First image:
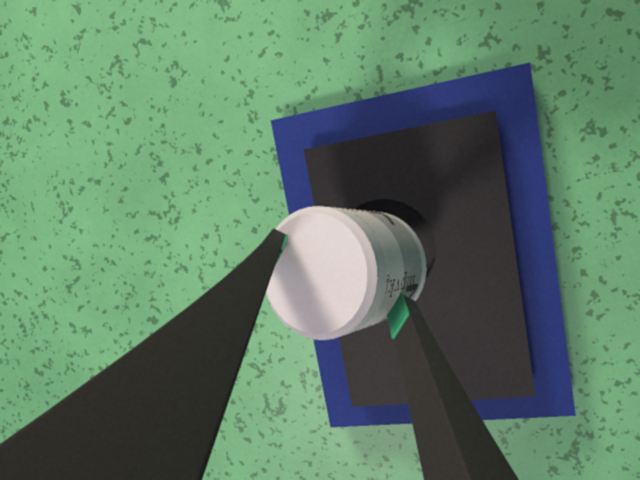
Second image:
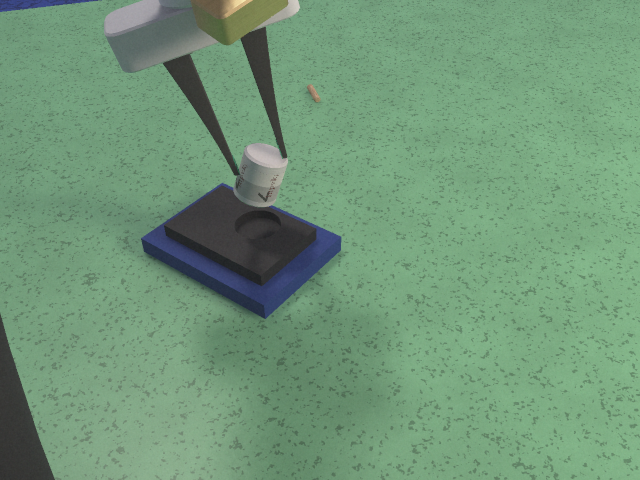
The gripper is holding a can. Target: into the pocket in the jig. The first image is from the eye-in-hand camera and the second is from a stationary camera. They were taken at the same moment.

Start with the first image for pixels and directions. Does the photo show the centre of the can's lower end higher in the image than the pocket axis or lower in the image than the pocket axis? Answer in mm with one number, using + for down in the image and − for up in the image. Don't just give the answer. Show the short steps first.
Leading end at (376, 265), pocket at (384, 249)
Gap along the axis ≈ 32.3 mm
Pushed straight in, it lands at (387, 248)
Its miss has a component of 0.9 px up in the image
Scale that way ≈ 2.37 px/mm
Offset = 0.9 / 2.37 = 0.4 mm
=> -0.4
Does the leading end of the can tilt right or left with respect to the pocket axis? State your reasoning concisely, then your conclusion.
Leading end at (376, 265)
30 mm back along its center line: (335, 270)
If it were straight, that would be at (362, 288)
The difference has a component of 28.2 px left
At about 3.28 px/mm, that's 28.2 / 3.28 = 8.6 mm
Its back end leans asin(8.6 / 30) = 17° that way, so its leading end points right
=> Right
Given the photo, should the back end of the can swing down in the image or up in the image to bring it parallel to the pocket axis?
Down
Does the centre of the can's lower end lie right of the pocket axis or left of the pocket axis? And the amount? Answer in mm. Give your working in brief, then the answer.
Leading end at (376, 265), pocket at (384, 249)
Gap along the axis ≈ 32.3 mm
Pushed straight in, it lands at (387, 248)
Its miss has a component of 3.2 px right
Scale that way ≈ 2.42 px/mm
Offset = 3.2 / 2.42 = 1.3 mm
=> 1.3 mm right
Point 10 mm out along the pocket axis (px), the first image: (380, 254)
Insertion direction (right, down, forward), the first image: [0.24, -0.17, 0.95]
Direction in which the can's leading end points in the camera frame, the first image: [0.51, -0.01, 0.86]
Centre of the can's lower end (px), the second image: (254, 196)
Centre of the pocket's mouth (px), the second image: (257, 224)
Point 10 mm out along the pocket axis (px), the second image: (256, 215)
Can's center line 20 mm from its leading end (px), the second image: (259, 176)
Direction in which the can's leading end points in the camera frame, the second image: [-0.30, 0.79, 0.54]
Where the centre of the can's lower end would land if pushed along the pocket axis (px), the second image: (256, 225)
